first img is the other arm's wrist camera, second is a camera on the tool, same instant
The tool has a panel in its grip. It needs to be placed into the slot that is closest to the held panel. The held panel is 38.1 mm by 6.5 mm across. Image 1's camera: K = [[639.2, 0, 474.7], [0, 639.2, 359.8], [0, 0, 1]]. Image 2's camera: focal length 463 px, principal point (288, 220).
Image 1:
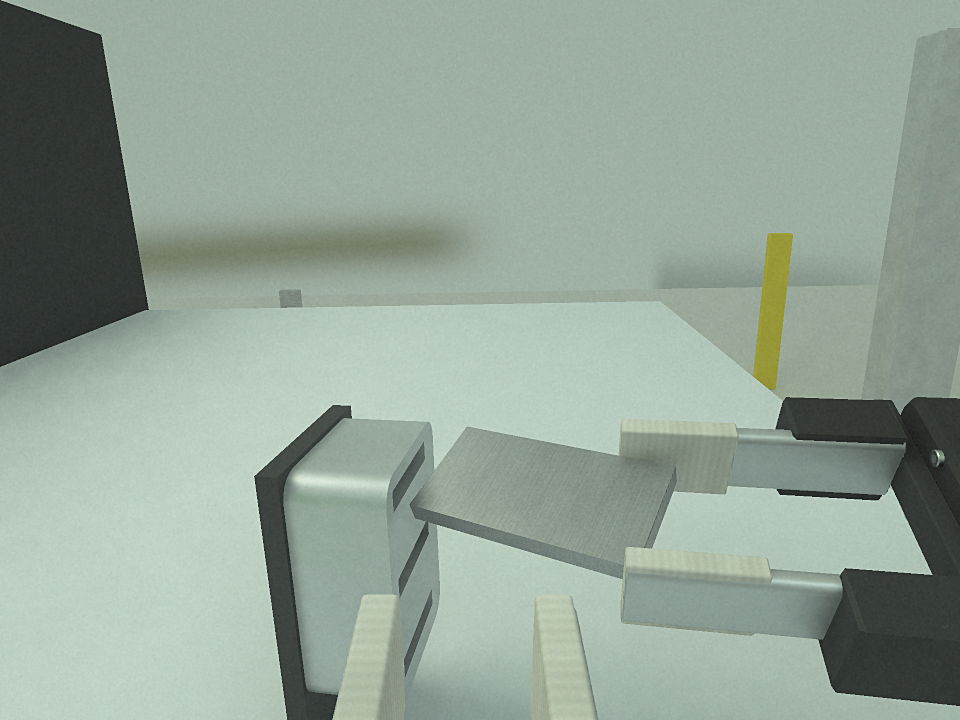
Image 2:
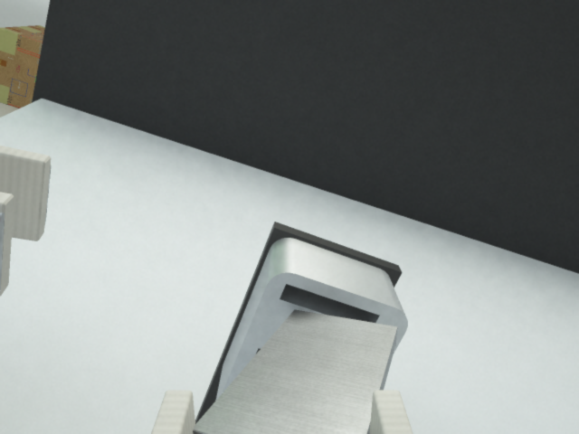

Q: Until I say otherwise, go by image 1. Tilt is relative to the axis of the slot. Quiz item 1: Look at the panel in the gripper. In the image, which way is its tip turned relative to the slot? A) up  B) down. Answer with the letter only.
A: A
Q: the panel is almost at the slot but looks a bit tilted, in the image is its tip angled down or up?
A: its tip is angled up.
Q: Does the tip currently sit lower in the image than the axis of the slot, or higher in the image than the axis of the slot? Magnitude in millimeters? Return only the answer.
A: higher, 2.0 mm
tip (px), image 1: (441, 469)
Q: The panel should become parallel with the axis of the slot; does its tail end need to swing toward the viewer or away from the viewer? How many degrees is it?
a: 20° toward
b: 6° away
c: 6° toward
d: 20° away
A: d
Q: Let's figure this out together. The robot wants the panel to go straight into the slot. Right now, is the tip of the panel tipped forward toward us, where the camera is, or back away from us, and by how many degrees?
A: Back away from us, 20 degrees.
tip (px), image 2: (343, 325)
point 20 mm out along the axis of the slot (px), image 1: (468, 477)
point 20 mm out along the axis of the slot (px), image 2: (334, 338)
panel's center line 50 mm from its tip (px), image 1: (579, 502)
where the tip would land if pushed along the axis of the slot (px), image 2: (340, 311)
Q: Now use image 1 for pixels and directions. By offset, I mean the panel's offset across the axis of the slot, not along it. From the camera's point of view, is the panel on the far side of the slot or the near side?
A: The far side
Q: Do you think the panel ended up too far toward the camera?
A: No
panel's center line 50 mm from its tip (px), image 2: (301, 402)
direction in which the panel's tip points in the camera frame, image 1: [-0.85, -0.11, 0.51]
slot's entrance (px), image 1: (410, 474)
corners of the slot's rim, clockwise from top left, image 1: (424, 441), (424, 459), (393, 513), (392, 492)
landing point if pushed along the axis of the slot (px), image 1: (413, 468)
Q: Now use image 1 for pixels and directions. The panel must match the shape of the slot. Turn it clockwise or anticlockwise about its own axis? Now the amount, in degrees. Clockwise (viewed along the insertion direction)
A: clockwise, 21°
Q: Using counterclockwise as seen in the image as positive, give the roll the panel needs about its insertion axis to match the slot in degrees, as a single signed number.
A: -21
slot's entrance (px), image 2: (329, 307)
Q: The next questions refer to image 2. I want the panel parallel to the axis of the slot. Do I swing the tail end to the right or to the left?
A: right
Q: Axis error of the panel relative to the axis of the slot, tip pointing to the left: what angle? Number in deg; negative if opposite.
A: -18
